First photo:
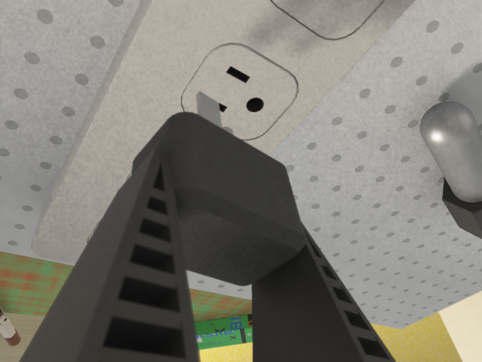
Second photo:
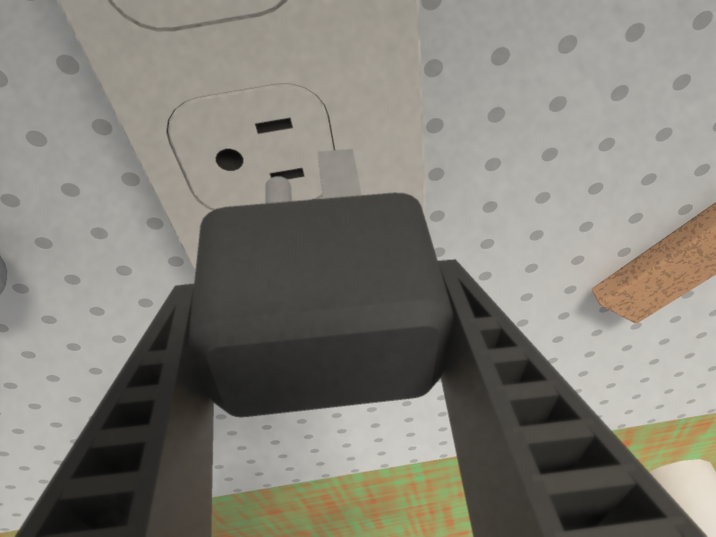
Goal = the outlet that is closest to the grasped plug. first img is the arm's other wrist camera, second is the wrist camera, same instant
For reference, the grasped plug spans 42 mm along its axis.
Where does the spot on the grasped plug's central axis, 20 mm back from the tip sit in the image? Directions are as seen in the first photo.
[213, 174]

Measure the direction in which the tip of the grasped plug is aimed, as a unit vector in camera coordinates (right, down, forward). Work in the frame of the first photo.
[-0.12, -0.73, 0.67]

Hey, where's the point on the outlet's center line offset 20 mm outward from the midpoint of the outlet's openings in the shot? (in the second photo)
[256, 219]

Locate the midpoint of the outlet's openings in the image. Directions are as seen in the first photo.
[240, 97]

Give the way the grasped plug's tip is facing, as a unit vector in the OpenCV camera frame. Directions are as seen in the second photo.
[-0.12, -0.73, 0.67]

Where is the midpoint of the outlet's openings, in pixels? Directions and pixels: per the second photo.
[256, 155]

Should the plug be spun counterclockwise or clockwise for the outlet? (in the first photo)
Counterclockwise

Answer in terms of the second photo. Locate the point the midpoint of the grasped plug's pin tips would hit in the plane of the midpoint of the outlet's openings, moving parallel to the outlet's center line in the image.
[304, 134]

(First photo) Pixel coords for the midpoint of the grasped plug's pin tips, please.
[208, 122]

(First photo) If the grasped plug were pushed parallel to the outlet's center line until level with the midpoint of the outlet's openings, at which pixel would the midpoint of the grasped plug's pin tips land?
[205, 90]

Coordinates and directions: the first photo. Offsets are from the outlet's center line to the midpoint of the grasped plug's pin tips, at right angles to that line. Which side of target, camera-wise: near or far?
Near.

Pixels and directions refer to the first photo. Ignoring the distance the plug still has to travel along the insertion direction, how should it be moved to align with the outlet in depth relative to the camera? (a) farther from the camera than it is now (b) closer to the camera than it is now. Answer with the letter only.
a

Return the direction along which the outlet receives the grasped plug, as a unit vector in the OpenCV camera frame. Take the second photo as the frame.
[-0.12, -0.73, 0.67]

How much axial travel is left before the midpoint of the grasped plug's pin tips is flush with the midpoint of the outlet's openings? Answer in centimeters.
1.59 cm

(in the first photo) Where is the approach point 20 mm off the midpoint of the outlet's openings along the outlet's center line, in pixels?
[248, 139]

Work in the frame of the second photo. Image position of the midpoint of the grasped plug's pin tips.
[309, 182]

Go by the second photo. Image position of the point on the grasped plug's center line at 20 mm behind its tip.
[316, 259]

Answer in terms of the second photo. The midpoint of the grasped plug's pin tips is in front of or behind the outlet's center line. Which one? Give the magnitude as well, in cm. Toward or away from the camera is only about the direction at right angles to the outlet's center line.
0.51 cm in front

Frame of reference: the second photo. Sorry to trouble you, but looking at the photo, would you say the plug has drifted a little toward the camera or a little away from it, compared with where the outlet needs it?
toward
